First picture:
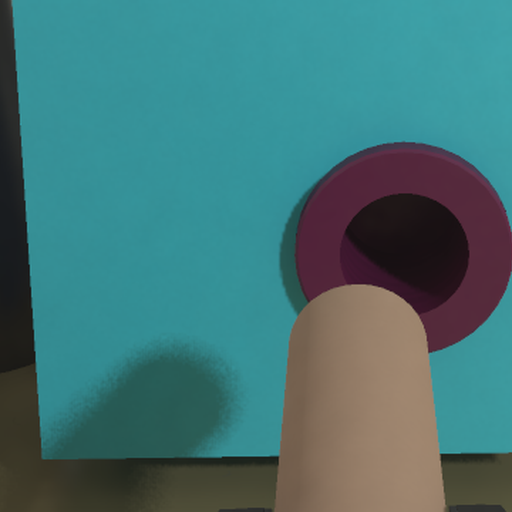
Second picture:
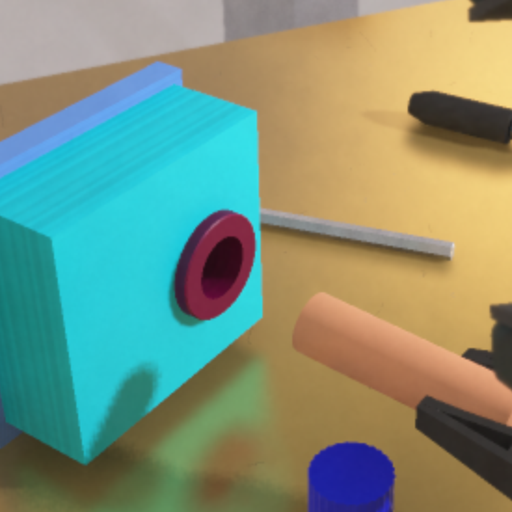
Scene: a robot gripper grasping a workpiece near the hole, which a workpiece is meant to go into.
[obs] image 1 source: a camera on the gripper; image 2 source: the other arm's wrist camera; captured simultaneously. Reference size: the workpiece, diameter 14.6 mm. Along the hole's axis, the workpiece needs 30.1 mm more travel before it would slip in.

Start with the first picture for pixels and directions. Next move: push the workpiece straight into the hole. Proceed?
Not yet. Tilt the workpiece's tail end 4° to the near side, pivoting on its tip. Move the workpiece 5.9 mm right and 0.7 mm to the far side. Then guide it straight in.
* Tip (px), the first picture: [358, 347]
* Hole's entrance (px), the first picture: [404, 255]
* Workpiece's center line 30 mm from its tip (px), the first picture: [360, 507]
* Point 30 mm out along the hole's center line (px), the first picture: [414, 350]
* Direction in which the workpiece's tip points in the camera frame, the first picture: [-0.03, -0.30, 0.95]
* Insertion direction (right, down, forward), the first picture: [-0.02, -0.24, 0.97]
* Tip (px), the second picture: [310, 321]
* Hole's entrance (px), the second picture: [222, 267]
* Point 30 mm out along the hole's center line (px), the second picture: [325, 310]
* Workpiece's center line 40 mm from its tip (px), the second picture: [466, 397]
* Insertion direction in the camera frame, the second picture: [-0.84, -0.31, 0.44]
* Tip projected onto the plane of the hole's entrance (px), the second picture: [207, 278]
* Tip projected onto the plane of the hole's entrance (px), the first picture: [357, 252]

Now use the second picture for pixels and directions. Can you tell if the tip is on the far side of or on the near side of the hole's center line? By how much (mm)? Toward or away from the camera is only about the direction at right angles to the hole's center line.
Near side, 4.6 mm

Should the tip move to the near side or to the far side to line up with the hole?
Far side
